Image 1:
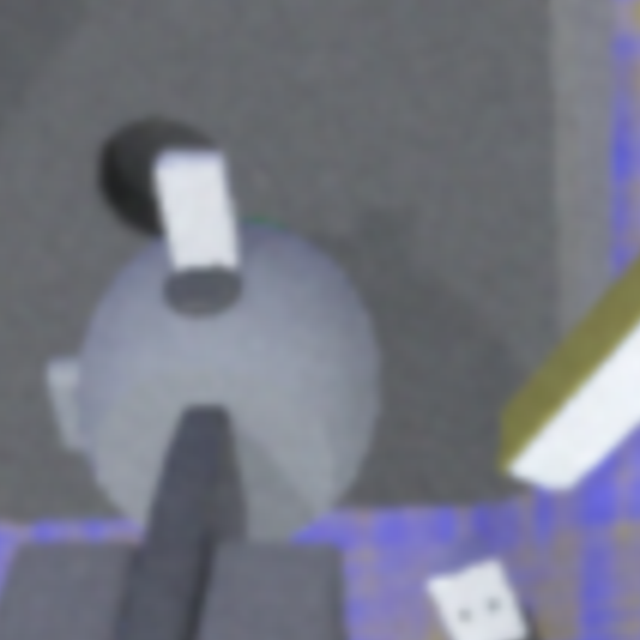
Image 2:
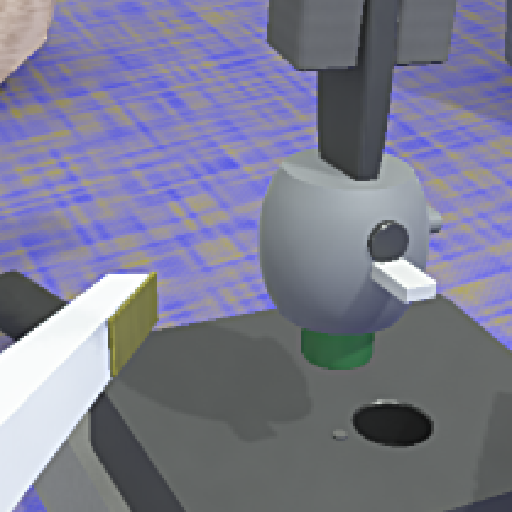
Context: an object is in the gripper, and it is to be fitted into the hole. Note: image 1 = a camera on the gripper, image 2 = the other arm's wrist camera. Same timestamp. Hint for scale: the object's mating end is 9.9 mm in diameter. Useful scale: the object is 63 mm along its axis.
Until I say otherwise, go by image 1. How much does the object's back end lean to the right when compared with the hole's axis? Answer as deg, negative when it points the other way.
1
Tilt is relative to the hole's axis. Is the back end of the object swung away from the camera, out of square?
Yes
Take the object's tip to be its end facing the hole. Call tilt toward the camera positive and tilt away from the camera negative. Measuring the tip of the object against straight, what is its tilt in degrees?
+4°
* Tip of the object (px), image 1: (253, 265)
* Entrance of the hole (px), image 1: (162, 181)
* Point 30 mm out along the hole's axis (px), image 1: (103, 354)
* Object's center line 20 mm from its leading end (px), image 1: (226, 407)
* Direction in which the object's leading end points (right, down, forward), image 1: [0.00, -0.65, 0.76]
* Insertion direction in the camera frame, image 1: [0.00, -0.60, 0.80]
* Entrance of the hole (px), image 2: (393, 423)
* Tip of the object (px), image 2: (337, 354)
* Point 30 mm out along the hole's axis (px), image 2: (416, 235)
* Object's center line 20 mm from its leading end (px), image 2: (345, 218)
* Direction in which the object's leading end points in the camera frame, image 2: [-0.08, 0.90, 0.42]
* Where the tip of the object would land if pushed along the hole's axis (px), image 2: (329, 427)
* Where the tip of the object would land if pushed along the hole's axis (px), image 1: (267, 201)
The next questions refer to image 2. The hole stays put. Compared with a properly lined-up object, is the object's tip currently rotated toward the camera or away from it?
The tip is rotated 3° toward the camera.
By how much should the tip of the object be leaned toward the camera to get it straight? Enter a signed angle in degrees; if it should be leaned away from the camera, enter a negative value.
-3°
